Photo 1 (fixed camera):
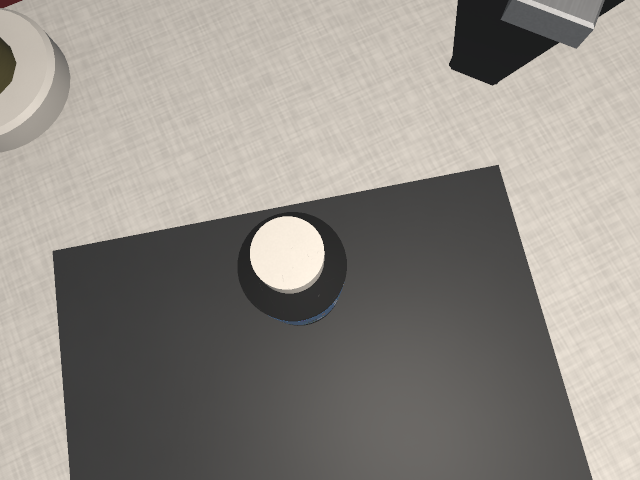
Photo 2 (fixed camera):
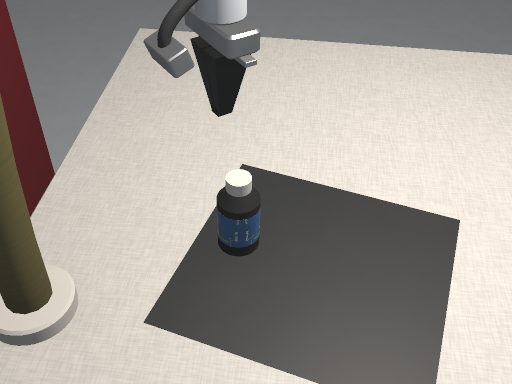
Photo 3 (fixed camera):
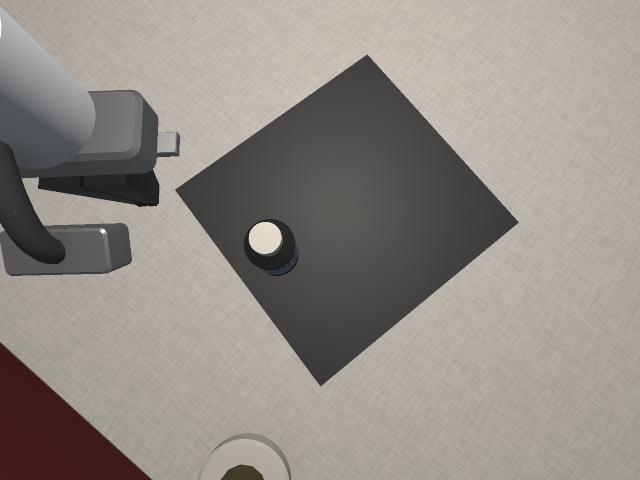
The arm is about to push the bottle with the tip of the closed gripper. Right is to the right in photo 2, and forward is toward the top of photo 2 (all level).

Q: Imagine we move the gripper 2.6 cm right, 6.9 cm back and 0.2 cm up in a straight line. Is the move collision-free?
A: Yes.
